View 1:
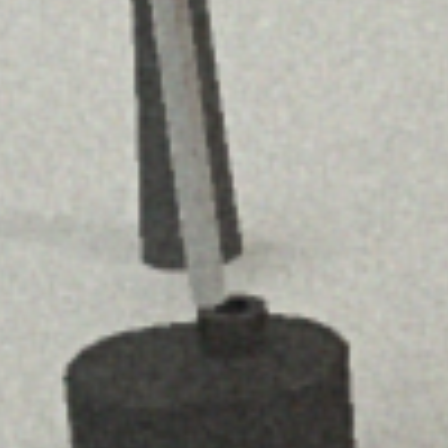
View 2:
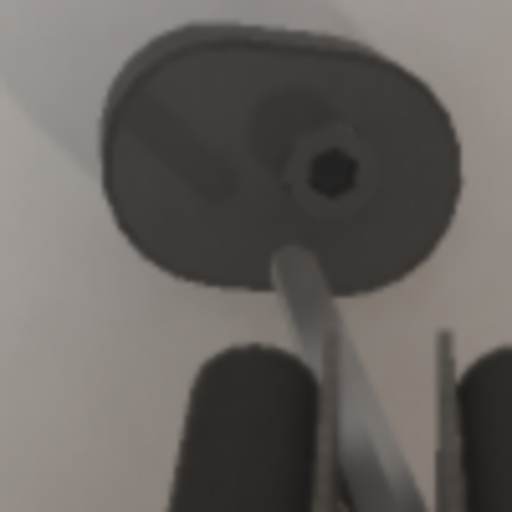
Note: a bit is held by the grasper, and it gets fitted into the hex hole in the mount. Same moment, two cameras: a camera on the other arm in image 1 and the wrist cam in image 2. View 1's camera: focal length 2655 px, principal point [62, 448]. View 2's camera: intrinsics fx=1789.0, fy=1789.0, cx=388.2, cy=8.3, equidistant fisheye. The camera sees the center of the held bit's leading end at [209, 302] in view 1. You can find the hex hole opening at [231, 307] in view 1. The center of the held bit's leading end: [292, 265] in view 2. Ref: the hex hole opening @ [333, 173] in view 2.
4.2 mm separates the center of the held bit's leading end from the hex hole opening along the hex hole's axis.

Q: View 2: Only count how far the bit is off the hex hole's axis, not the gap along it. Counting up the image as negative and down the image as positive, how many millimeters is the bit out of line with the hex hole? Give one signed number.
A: +7.6 mm

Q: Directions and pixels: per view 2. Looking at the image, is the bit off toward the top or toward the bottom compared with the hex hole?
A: It's off toward the bottom of the image.

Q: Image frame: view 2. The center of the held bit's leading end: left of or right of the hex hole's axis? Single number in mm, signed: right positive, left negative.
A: -4.3

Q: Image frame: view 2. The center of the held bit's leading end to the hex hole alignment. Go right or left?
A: Right

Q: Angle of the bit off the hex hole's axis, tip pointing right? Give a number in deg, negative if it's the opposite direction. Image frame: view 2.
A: 2

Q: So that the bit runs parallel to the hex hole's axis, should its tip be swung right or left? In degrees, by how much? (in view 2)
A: Left, 2 degrees
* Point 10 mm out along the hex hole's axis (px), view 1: [225, 228]
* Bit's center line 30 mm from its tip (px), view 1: [176, 54]
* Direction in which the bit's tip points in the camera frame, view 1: [0.14, 0.90, 0.41]
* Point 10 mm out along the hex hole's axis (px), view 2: [349, 192]
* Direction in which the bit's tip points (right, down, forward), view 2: [-0.13, -0.07, 0.99]
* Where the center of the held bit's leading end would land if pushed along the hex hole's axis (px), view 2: [286, 255]
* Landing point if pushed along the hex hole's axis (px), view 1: [211, 335]
